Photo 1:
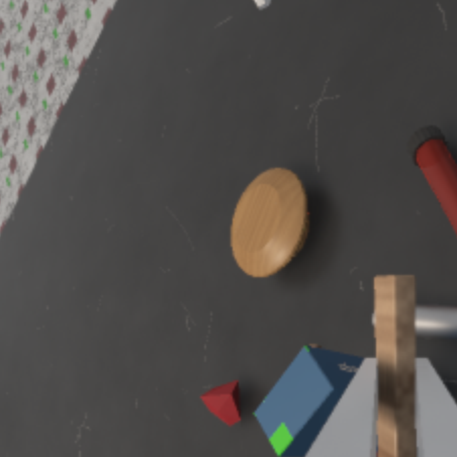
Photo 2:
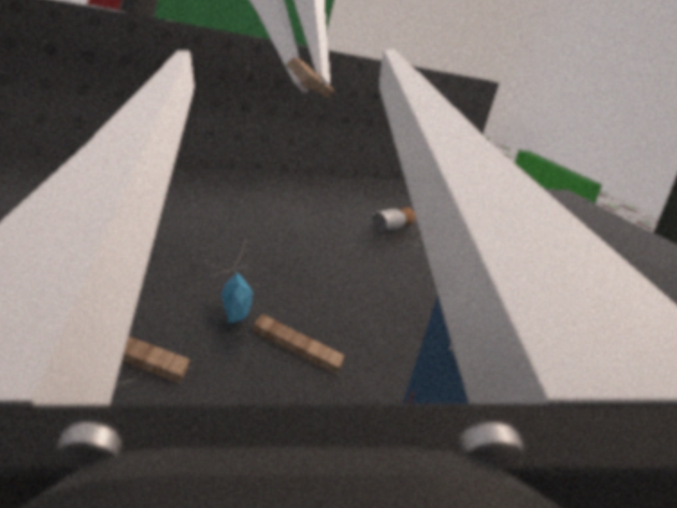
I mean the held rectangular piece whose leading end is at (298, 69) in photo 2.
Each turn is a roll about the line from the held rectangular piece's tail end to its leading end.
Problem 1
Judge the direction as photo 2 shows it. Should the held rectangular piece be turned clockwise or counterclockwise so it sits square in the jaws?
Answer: Clockwise
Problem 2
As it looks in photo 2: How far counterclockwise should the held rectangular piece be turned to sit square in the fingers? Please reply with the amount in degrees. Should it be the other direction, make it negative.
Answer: -23
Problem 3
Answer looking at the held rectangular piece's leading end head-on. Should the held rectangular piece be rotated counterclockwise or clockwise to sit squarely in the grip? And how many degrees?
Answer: 23 degrees clockwise
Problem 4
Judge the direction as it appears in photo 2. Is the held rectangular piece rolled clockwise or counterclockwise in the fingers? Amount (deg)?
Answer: 23 degrees counterclockwise
